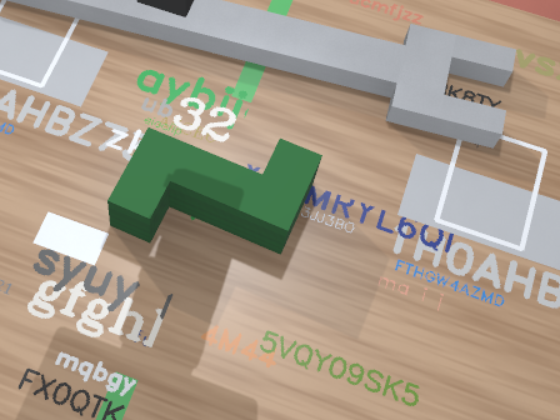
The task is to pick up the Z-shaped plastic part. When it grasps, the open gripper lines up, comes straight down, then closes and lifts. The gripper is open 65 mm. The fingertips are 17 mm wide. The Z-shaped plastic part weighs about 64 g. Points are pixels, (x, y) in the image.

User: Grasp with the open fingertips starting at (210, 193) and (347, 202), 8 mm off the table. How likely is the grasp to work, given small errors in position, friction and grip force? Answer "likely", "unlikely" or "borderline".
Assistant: unlikely
